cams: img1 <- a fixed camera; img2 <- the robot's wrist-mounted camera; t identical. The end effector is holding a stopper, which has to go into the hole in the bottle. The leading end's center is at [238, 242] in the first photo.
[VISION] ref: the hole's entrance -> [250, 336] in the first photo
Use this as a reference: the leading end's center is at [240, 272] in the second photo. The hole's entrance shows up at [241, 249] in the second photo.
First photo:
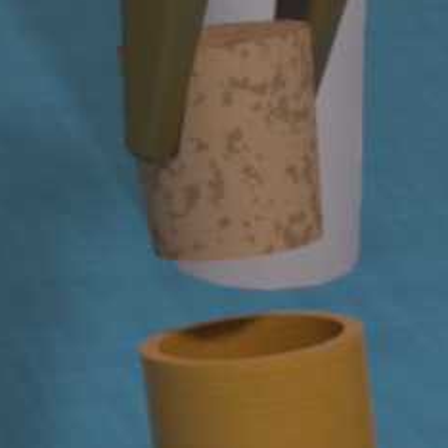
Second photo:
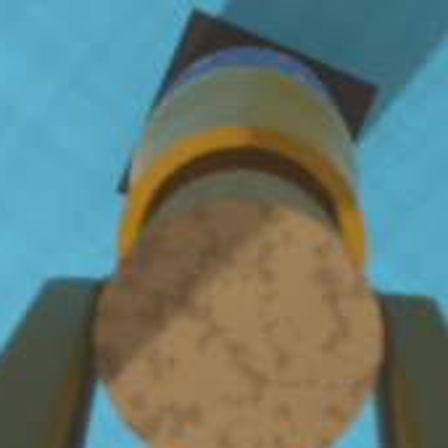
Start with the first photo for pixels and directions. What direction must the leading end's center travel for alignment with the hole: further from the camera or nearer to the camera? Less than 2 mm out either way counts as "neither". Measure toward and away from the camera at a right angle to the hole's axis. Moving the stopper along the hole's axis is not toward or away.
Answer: neither
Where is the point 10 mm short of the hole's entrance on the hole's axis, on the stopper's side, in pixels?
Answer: [242, 276]
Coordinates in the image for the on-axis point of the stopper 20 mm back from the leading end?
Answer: [222, 120]
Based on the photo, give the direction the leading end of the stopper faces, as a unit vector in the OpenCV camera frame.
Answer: [0.13, 0.99, 0.07]
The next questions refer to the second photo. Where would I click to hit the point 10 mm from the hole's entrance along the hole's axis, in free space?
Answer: [240, 265]
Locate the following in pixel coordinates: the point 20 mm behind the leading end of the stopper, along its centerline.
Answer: [238, 310]
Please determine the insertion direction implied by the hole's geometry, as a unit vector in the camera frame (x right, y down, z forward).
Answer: [0.01, -0.14, 0.99]
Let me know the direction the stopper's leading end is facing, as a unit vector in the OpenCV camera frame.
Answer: [0.01, -0.14, 0.99]
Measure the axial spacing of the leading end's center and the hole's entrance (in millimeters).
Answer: 15.5 mm
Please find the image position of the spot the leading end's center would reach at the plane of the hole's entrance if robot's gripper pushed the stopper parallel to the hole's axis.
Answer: [241, 248]
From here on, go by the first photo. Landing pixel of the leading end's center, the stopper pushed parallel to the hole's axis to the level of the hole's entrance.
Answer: [249, 336]
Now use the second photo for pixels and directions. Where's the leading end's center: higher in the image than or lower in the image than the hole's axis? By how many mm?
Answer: Higher, 0.2 mm
